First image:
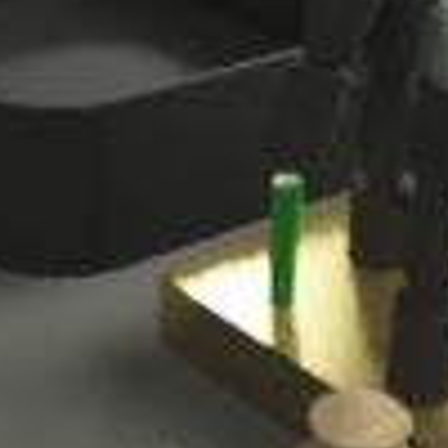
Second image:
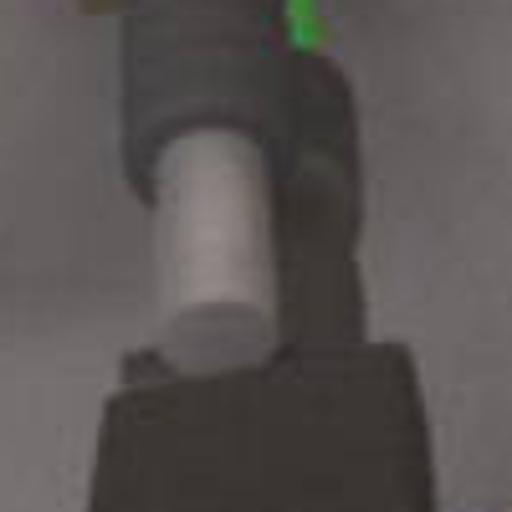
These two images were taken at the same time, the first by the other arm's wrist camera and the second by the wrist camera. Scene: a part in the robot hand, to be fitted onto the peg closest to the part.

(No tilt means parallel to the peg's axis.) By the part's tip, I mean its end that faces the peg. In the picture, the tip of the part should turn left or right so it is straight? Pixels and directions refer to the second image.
left
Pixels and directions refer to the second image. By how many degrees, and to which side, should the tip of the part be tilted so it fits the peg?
3° to the left
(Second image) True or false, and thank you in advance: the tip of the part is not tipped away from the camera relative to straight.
False
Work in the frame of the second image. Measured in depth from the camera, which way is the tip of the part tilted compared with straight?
Away from the camera
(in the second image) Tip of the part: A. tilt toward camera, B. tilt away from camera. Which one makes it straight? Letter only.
A
